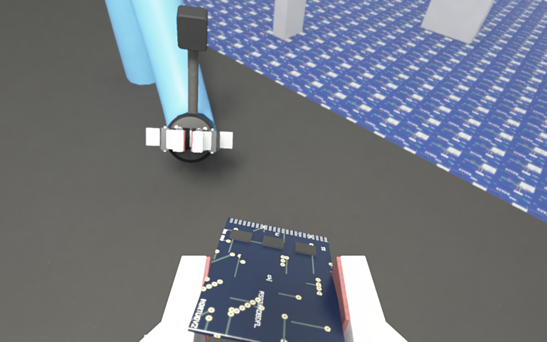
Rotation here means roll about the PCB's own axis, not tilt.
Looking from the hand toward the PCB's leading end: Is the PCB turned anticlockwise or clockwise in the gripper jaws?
Clockwise
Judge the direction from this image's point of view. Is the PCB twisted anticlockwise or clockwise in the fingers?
Clockwise
